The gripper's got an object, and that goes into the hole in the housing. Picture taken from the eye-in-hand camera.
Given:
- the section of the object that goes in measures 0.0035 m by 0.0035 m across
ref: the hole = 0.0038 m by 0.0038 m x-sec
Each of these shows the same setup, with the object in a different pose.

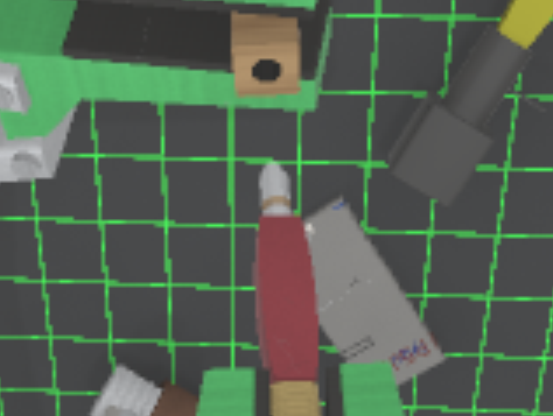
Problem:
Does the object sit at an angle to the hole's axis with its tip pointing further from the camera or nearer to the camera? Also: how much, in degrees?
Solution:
6 degrees nearer
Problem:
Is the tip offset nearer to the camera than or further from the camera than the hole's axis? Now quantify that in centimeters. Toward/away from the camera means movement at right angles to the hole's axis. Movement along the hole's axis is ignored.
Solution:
0.4 cm further
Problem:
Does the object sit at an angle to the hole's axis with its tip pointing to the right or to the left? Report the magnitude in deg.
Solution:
3 degrees left
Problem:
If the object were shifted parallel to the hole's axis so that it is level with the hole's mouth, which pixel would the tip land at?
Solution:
[270, 96]
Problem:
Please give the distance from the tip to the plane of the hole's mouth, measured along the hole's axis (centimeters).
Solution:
1.2

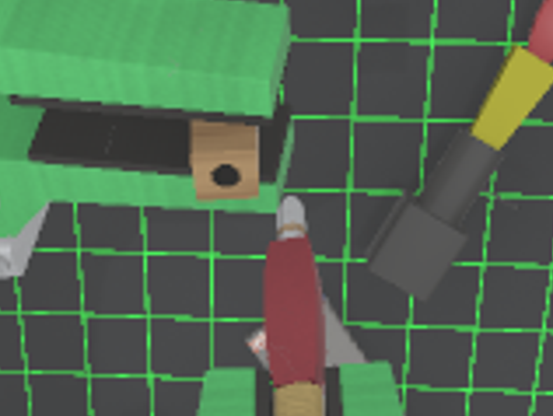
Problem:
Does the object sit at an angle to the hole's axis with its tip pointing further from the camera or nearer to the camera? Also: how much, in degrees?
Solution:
0 degrees
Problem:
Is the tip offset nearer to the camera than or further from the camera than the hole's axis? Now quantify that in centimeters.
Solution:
0.4 cm further
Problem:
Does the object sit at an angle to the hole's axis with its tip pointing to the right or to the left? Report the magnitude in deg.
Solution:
0 degrees
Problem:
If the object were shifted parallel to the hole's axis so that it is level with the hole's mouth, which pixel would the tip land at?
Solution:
[290, 195]
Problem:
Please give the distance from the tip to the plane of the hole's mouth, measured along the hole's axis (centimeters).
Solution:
0.1

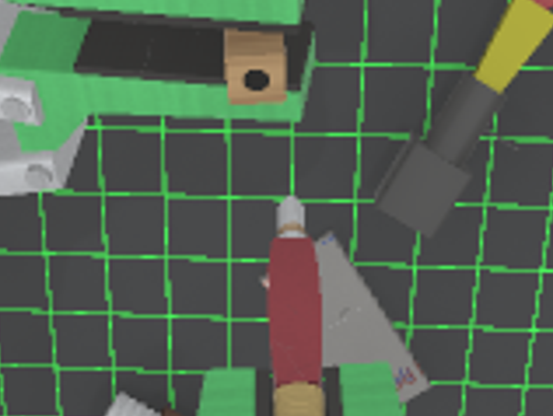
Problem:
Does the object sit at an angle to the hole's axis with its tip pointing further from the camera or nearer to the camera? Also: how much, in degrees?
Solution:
0 degrees
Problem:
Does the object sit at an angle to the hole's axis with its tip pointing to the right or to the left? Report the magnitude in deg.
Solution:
0 degrees
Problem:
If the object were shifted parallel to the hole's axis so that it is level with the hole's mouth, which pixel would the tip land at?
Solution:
[285, 80]
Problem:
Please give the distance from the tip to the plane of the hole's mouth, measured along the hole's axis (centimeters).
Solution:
2.3

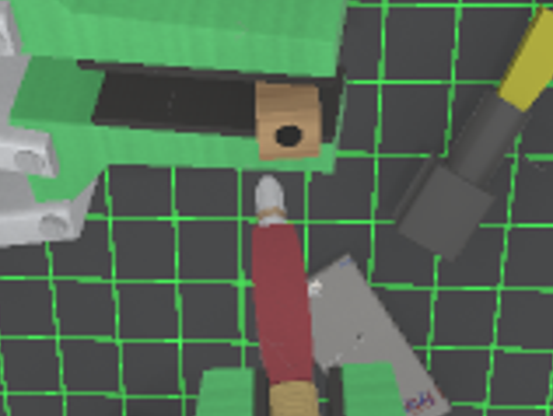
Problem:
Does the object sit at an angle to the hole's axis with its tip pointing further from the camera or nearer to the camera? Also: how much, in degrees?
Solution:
5 degrees nearer
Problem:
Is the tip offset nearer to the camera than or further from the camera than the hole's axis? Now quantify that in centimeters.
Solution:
0.2 cm nearer
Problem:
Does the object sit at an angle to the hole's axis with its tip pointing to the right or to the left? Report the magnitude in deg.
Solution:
3 degrees left
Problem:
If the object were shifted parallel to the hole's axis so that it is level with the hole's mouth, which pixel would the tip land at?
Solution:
[264, 128]
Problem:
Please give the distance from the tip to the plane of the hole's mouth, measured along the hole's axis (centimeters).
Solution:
0.9

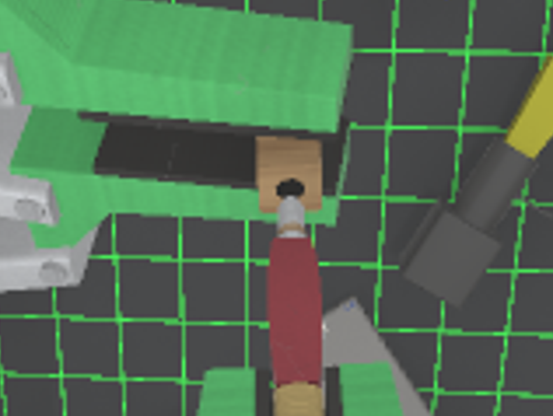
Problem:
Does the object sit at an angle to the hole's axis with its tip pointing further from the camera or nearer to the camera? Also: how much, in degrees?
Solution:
0 degrees
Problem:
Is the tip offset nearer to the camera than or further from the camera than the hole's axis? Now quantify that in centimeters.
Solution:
0.0 cm
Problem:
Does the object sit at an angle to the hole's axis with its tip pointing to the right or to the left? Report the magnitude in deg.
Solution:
0 degrees
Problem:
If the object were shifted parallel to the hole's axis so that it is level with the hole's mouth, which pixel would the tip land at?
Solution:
[290, 189]
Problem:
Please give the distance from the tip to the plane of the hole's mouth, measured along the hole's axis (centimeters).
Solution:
0.2

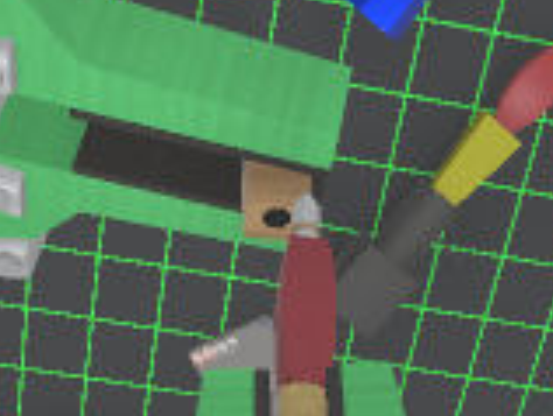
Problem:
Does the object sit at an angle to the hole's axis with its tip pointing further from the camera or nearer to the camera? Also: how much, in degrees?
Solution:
0 degrees
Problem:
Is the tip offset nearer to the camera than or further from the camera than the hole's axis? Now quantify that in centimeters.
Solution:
0.4 cm nearer
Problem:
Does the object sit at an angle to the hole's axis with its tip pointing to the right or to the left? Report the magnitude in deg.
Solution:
3 degrees right
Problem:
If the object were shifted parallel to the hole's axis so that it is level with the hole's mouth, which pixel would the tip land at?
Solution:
[306, 197]
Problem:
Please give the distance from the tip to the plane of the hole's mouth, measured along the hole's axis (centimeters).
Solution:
0.0

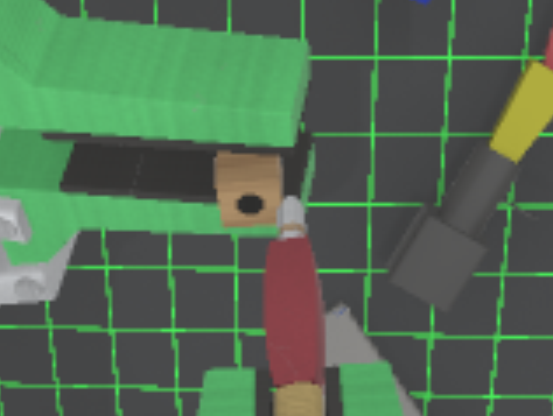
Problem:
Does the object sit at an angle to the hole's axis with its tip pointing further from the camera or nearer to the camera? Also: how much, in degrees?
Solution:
0 degrees
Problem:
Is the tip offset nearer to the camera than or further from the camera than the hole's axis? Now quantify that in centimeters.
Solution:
0.2 cm nearer
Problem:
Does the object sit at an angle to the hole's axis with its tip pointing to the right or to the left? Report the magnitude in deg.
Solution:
0 degrees
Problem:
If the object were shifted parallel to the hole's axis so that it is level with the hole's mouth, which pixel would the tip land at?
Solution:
[290, 192]
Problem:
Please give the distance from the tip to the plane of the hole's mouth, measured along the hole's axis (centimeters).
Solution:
0.1

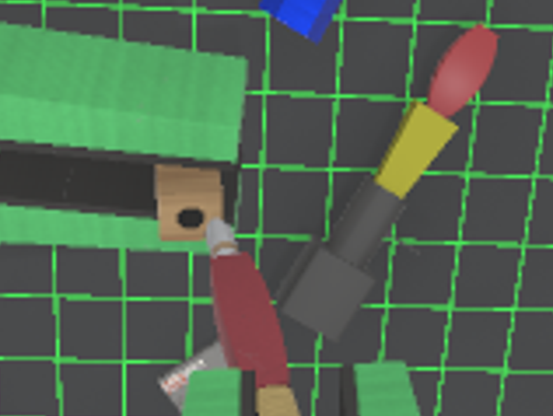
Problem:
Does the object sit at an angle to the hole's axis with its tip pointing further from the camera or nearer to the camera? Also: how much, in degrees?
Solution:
2 degrees further
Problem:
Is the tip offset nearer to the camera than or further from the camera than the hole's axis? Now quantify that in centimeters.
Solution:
0.1 cm further
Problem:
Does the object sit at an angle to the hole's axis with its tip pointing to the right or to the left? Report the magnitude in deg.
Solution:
7 degrees left
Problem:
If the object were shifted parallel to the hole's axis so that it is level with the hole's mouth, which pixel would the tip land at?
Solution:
[214, 219]
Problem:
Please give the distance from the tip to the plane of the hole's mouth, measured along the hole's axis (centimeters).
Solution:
0.1
